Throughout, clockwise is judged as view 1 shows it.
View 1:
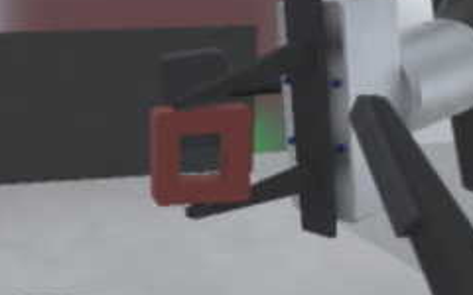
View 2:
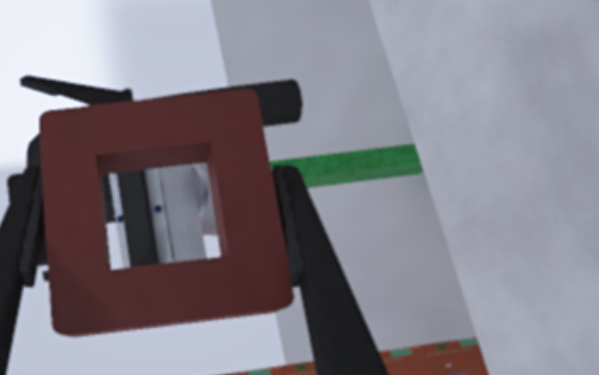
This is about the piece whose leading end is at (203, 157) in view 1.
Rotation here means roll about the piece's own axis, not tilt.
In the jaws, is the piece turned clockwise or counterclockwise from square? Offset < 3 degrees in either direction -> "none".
Clockwise

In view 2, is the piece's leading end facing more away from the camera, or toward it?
Away

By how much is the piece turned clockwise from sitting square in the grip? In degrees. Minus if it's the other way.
7
